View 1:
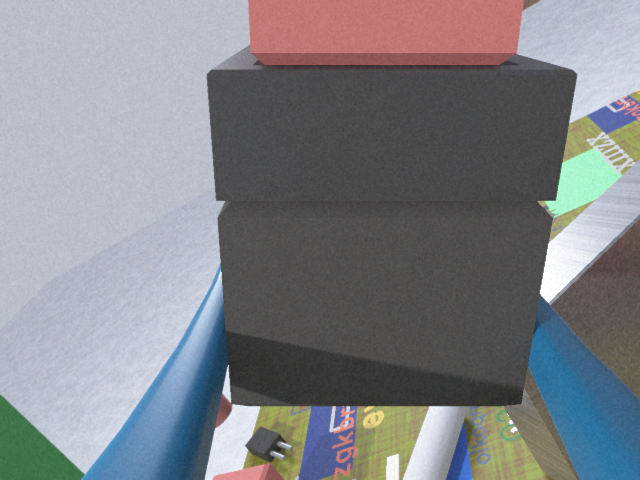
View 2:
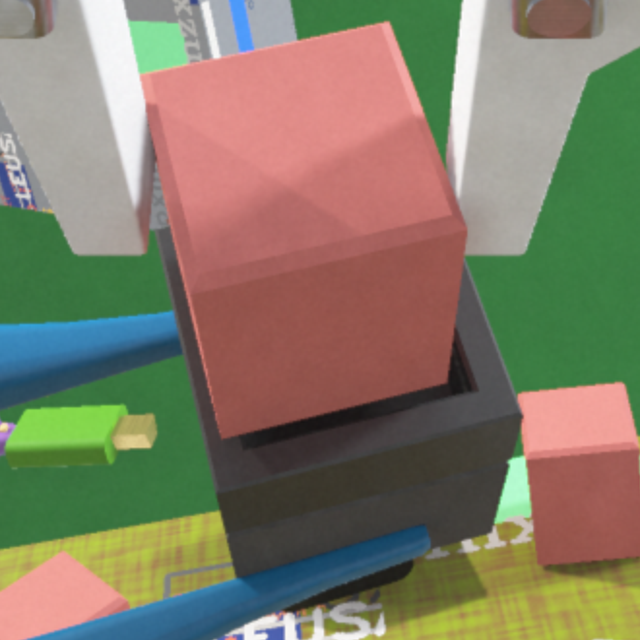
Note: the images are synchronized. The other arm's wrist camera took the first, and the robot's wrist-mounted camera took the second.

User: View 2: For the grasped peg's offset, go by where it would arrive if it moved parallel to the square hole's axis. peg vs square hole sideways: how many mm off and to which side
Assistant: 2.8 mm, left

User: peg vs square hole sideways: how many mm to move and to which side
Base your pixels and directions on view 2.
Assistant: 2.8 mm, right

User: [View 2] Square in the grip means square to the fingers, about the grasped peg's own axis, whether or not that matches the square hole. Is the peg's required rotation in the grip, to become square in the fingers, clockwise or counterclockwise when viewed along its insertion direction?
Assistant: Clockwise

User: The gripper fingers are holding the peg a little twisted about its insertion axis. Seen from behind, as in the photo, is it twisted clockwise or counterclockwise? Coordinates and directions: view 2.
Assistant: Counterclockwise
